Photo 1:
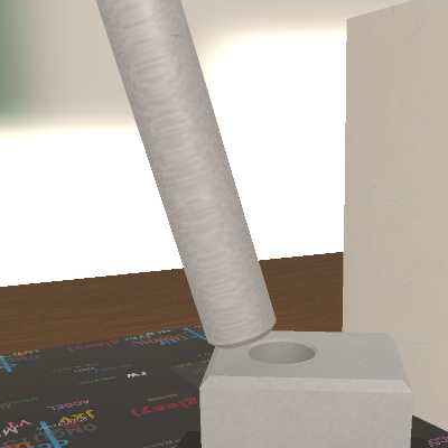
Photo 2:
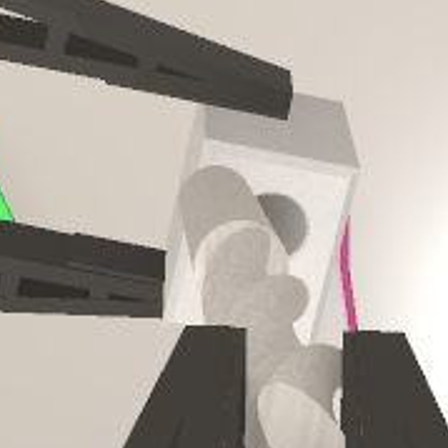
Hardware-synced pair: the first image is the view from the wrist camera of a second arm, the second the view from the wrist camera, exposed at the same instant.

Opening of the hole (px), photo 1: (281, 350)
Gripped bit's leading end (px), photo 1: (243, 336)
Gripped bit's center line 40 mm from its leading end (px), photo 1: (162, 77)
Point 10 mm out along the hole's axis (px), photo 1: (281, 294)
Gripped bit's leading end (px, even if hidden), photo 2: (215, 200)
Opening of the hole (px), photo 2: (270, 228)
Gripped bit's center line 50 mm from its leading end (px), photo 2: (239, 264)
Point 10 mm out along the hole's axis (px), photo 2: (273, 257)
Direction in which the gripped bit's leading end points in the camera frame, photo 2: [-0.04, 0.00, 1.00]
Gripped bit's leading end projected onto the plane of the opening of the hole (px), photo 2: (214, 184)
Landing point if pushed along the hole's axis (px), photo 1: (244, 372)
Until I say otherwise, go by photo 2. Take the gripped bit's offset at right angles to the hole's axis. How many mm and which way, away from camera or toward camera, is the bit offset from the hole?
8 mm toward the camera.
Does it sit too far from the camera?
No.
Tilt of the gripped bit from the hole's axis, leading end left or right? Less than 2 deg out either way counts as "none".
Left
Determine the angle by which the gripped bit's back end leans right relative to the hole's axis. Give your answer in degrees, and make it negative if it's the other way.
4
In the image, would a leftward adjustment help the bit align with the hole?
No
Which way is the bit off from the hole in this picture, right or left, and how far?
Left, 8 mm
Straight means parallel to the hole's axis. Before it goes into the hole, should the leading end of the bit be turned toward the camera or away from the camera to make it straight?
toward
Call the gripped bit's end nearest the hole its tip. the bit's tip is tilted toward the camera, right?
no
